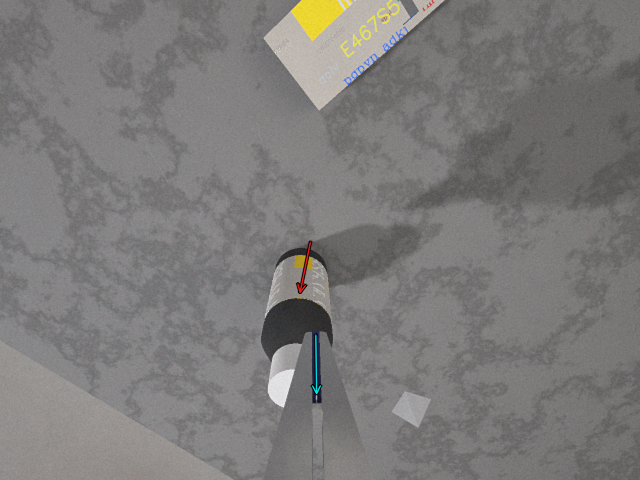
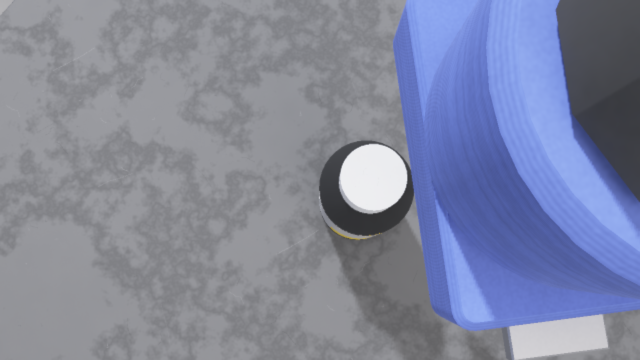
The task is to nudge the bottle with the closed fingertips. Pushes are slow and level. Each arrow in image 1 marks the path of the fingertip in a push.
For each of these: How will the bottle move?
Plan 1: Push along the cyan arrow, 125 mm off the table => It starts to tip over.
